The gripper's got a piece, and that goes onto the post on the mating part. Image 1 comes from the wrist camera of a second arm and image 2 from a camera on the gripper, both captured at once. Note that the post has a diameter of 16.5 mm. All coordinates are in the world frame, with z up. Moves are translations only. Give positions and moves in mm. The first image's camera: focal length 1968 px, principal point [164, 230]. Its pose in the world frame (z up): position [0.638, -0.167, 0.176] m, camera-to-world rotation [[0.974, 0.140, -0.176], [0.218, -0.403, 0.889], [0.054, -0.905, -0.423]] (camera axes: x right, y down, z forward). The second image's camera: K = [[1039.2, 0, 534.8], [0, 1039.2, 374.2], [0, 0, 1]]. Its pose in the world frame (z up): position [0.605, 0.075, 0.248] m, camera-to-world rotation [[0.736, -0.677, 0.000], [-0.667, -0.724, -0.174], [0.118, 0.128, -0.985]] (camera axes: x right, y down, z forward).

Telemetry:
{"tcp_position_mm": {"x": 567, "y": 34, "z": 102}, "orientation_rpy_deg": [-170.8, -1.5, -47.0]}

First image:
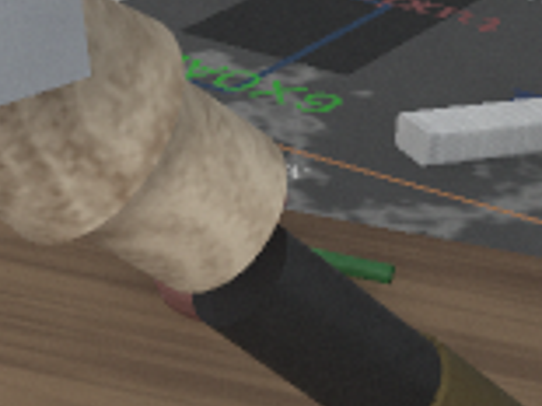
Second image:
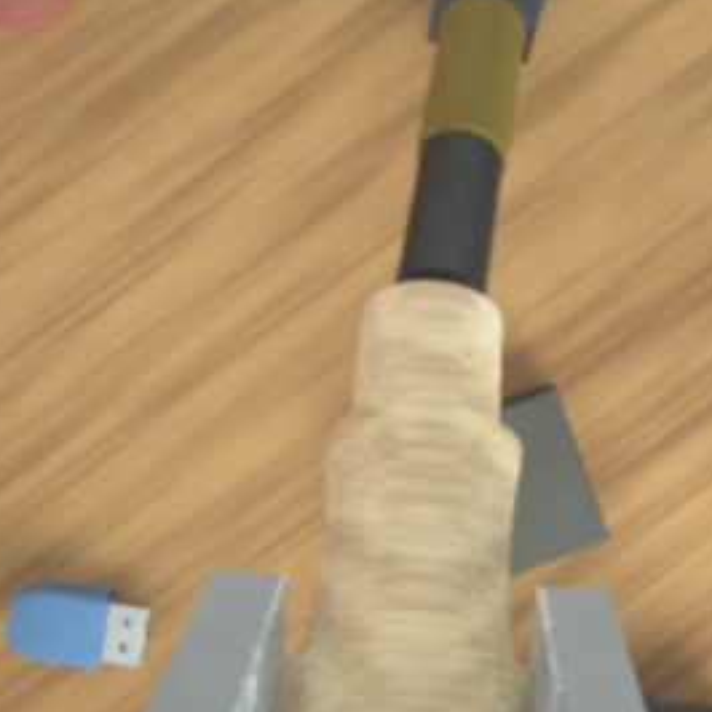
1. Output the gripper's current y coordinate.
34 mm
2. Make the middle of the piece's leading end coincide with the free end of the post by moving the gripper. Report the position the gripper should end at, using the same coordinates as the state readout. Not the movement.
{"x": 570, "y": 35, "z": 93}
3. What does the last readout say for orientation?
[-170.8, -1.5, -47.0]
